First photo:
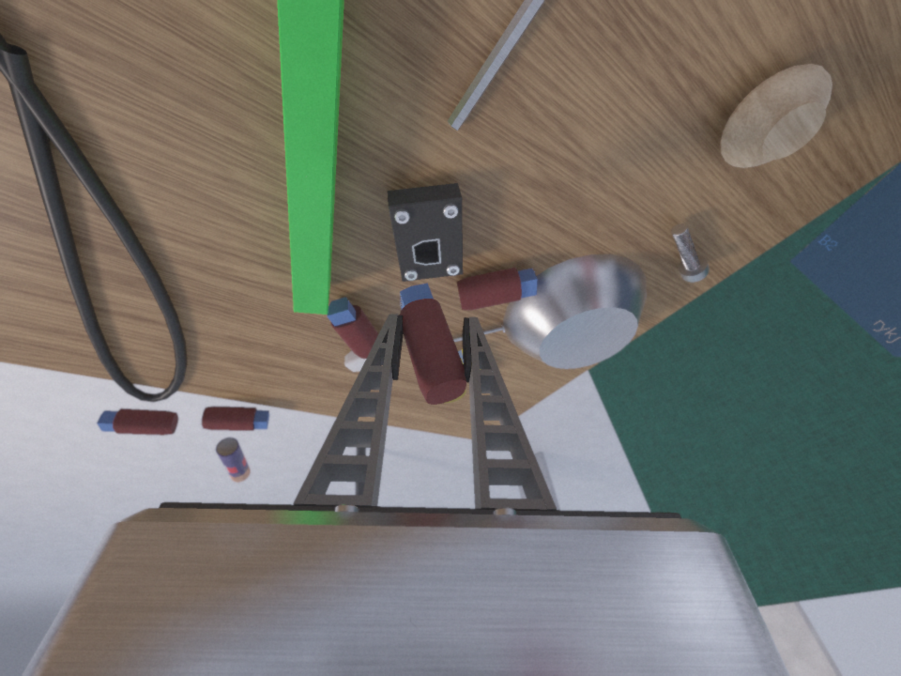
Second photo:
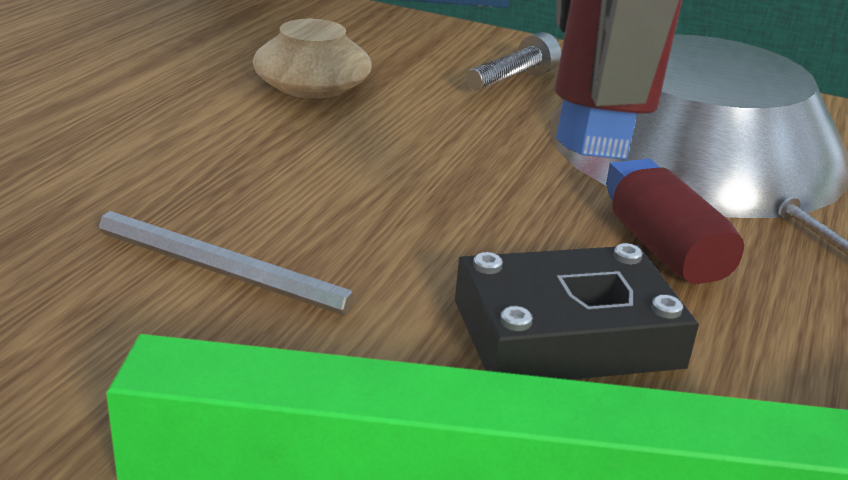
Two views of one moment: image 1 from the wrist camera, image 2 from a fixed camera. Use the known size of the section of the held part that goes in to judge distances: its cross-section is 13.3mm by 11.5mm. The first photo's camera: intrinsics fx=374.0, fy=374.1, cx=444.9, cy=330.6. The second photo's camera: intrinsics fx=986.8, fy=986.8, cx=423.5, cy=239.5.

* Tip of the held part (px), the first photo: (413, 295)
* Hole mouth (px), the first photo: (426, 252)
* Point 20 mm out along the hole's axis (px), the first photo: (430, 279)
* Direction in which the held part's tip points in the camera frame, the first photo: [-0.30, -0.80, 0.52]
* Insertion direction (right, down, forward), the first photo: [-0.13, -0.76, 0.63]
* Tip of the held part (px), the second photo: (595, 149)
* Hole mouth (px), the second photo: (599, 290)
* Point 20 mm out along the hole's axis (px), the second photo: (613, 214)
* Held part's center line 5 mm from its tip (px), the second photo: (600, 125)
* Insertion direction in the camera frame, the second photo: [-0.07, 0.86, 0.51]
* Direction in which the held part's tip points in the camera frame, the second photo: [-0.14, 0.93, 0.34]
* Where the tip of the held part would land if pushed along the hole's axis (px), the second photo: (566, 315)
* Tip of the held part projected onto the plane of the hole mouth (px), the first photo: (407, 236)

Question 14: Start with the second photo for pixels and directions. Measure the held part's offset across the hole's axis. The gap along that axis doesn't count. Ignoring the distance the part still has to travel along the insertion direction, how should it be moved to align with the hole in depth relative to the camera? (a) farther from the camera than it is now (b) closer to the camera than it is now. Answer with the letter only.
a

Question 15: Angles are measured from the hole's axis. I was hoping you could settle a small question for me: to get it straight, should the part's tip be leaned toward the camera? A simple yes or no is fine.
No

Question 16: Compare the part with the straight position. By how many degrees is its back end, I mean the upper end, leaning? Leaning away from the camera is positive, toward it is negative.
+12°

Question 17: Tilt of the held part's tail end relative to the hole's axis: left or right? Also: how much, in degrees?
Right, 2°

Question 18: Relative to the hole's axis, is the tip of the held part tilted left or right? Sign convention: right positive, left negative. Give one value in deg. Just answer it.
-2

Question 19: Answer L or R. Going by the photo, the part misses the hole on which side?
L

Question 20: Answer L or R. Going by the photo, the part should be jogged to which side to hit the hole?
R

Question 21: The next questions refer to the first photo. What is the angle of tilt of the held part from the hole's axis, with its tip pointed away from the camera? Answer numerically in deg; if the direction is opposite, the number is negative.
-7

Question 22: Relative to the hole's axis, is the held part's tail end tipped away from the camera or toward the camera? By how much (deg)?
Away, 7°
